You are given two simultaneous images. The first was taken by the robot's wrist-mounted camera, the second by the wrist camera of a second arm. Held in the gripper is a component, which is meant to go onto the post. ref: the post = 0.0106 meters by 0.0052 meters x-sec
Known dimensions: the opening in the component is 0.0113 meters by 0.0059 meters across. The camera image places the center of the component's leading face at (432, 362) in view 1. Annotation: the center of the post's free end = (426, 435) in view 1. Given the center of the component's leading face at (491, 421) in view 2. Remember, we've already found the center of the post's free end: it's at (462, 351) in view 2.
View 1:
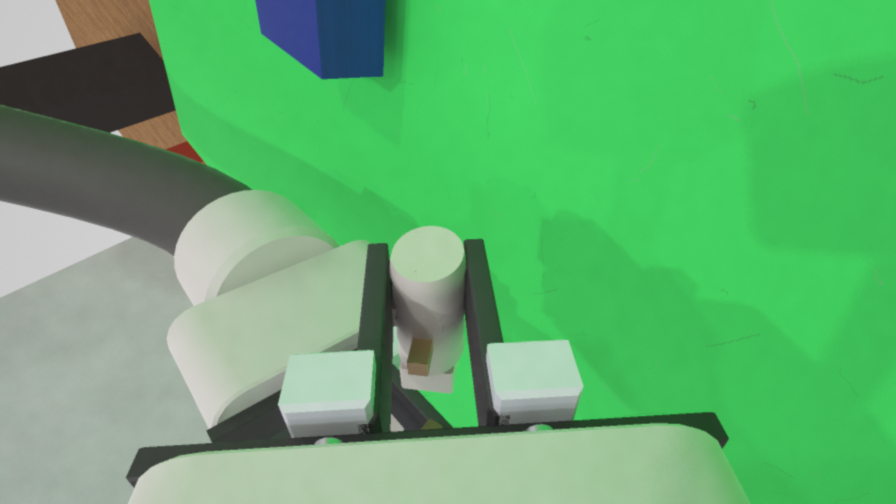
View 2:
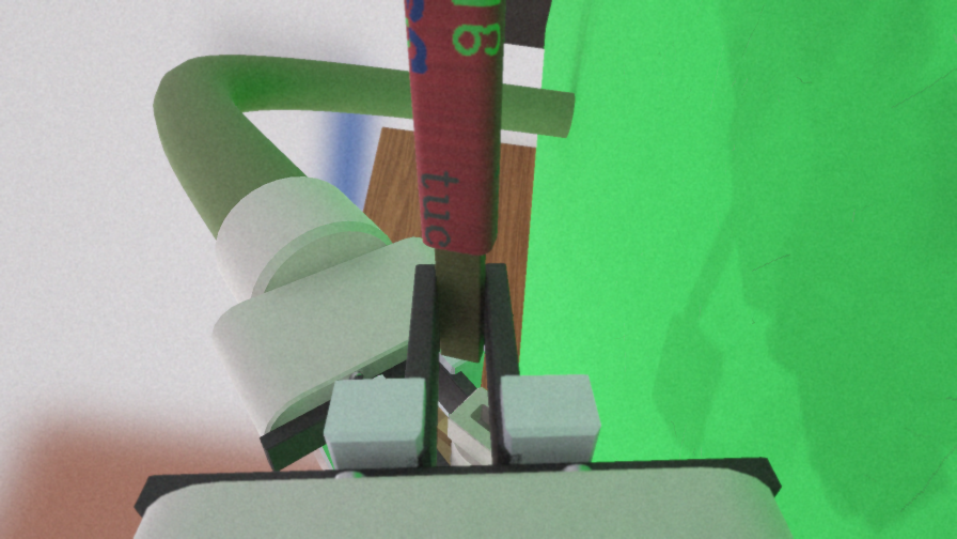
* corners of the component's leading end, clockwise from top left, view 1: (414, 334), (461, 338), (452, 394), (401, 388)
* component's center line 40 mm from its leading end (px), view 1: (428, 259)
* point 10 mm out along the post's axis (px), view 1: (426, 415)
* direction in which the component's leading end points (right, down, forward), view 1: [0.01, 0.77, 0.64]
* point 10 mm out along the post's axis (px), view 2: (462, 376)
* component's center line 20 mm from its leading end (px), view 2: (485, 459)
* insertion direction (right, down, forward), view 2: [0.01, -0.77, -0.63]
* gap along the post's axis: 20.9 mm
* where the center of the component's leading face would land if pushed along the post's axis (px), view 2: (493, 372)
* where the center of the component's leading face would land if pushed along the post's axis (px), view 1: (431, 405)

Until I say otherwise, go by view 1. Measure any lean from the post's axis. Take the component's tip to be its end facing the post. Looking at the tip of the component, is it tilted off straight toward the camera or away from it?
Away

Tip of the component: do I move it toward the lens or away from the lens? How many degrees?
Toward the lens, 3.1°

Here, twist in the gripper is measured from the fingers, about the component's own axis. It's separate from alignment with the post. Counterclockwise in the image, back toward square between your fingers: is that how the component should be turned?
Yes

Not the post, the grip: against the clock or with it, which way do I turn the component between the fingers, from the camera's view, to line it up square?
against

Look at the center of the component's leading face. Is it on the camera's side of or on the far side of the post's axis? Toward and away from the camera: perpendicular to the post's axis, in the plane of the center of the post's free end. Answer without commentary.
far side

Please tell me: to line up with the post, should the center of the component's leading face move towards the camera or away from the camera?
towards

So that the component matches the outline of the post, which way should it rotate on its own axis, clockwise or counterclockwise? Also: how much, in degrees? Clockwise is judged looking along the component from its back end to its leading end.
clockwise, 24.2 degrees

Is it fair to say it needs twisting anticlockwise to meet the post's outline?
No

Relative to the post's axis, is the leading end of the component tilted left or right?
right

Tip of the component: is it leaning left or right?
Right.
